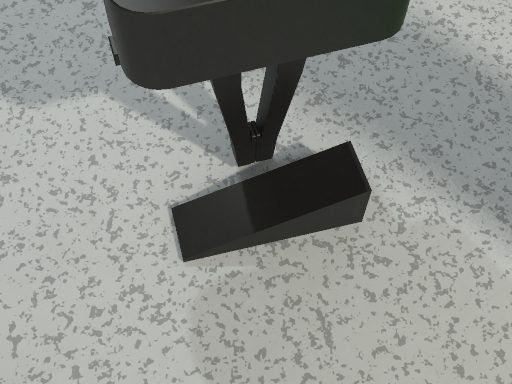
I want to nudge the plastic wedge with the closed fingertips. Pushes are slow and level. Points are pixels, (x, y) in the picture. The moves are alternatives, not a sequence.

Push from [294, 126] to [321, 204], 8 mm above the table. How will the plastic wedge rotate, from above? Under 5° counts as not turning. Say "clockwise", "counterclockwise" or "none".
clockwise

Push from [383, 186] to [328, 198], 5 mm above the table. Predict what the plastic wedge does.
It slides along with almost no turn.

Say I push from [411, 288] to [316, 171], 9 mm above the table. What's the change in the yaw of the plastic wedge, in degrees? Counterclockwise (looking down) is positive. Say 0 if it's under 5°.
33
